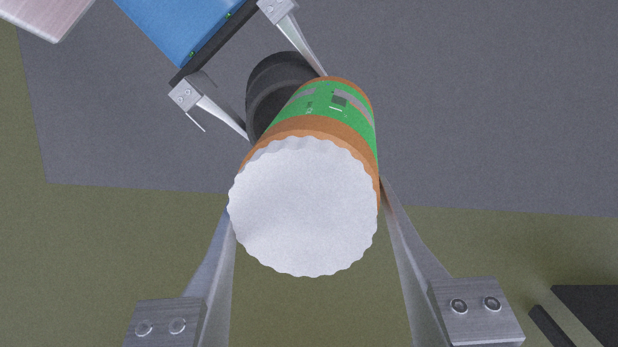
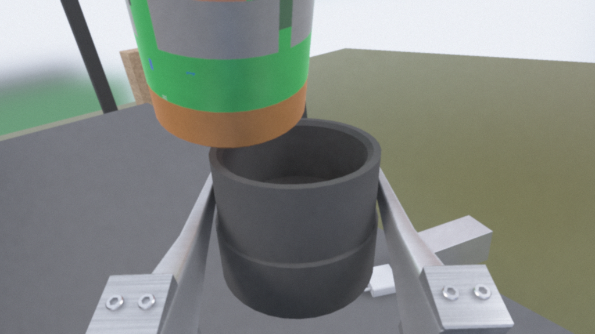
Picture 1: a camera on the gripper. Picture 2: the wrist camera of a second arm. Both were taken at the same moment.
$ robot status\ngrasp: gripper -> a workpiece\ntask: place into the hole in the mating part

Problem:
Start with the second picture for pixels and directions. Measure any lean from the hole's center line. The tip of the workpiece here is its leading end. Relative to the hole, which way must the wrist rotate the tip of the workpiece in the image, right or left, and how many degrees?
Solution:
Right, 3 degrees

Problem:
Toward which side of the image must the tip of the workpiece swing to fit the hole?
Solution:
Right

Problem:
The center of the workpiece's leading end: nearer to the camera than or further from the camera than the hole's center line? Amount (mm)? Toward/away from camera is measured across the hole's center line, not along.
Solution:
Further, 7.4 mm

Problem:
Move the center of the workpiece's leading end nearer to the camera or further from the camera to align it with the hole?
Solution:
Nearer

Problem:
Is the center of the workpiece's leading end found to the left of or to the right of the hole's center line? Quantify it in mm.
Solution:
Left, 23.3 mm

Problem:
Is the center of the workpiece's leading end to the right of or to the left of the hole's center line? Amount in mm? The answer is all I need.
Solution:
Left, 23.3 mm

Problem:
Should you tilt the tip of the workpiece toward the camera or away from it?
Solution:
toward

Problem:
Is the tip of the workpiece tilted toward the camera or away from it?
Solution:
away
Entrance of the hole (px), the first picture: x=294, y=126
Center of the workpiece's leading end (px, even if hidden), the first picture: x=329, y=119
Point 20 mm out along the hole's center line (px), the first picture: x=297, y=140
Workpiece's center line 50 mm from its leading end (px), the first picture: x=320, y=148
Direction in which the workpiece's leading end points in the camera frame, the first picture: [0.14, -0.43, 0.89]
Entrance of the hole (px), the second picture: x=294, y=145
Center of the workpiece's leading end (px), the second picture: x=232, y=104
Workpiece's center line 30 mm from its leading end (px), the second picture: x=226, y=27
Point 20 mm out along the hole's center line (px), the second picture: x=293, y=96
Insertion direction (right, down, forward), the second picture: [0.02, 0.89, 0.46]
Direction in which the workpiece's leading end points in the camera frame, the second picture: [-0.06, 0.72, 0.69]
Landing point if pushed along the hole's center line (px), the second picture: x=236, y=142
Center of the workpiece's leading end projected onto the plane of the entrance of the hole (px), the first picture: x=325, y=109
